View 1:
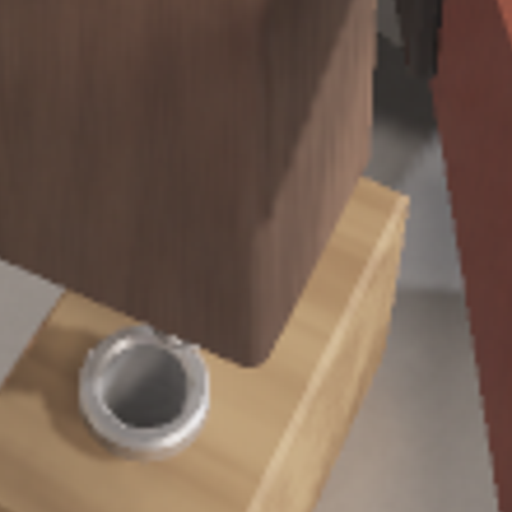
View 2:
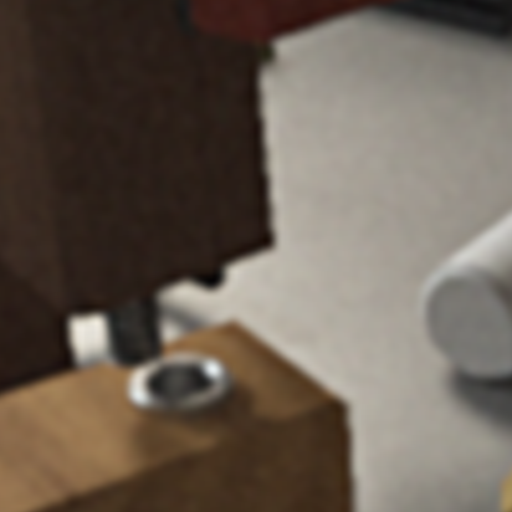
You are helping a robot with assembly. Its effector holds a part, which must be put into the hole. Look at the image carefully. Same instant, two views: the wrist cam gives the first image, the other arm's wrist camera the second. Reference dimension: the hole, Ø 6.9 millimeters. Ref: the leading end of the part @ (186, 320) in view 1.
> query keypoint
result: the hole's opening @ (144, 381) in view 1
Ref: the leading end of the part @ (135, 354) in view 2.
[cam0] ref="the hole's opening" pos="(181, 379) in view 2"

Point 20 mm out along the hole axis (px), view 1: (153, 207)
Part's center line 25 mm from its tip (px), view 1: (186, 76)
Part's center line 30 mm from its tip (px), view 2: (101, 70)
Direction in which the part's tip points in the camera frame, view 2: [0.03, 0.76, 0.64]
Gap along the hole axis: 3 mm
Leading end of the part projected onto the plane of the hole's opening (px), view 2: (139, 385)
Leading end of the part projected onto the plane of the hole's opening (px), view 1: (184, 348)
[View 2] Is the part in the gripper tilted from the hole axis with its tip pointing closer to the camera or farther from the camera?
Farther
